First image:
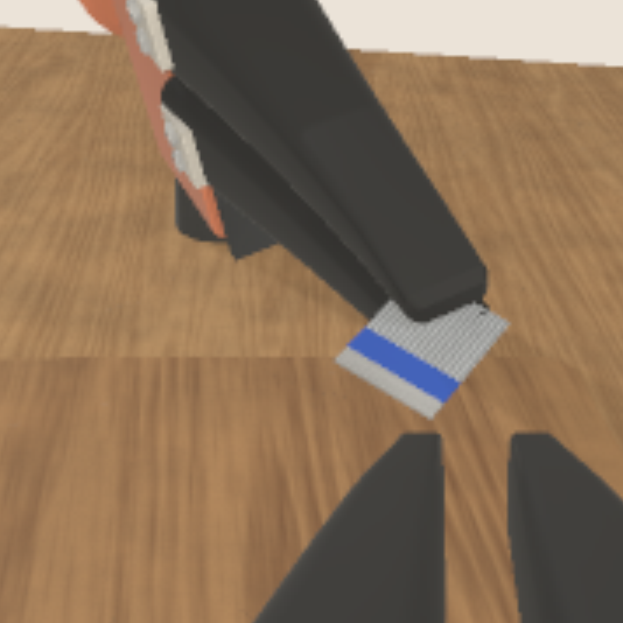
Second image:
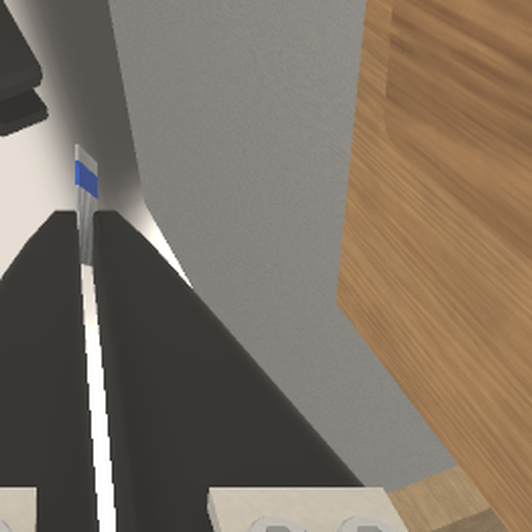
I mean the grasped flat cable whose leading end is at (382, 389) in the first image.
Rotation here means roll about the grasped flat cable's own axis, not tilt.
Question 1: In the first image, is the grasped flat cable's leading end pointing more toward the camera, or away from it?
Toward

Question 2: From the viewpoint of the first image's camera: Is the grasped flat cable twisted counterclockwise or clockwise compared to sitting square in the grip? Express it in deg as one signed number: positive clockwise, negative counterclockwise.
15

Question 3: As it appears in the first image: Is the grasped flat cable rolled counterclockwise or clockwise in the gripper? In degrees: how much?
Clockwise, 15 degrees

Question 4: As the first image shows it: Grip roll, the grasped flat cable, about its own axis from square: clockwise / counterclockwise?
Clockwise
